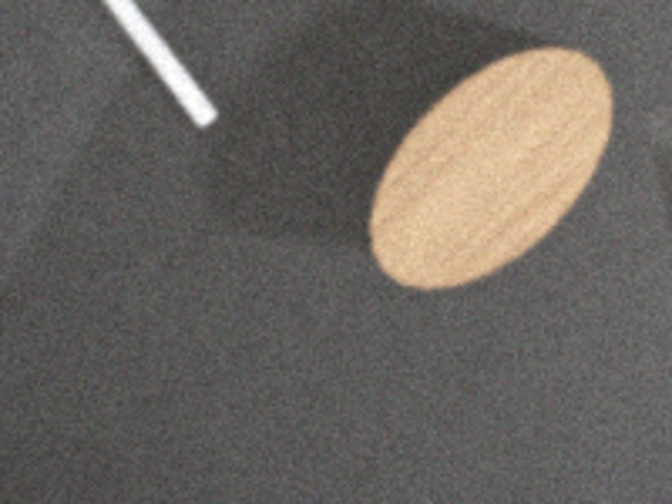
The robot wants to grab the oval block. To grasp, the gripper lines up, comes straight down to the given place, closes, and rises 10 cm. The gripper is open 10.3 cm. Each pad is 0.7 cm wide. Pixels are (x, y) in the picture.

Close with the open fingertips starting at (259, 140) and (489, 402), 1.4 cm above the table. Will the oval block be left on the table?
Yes.
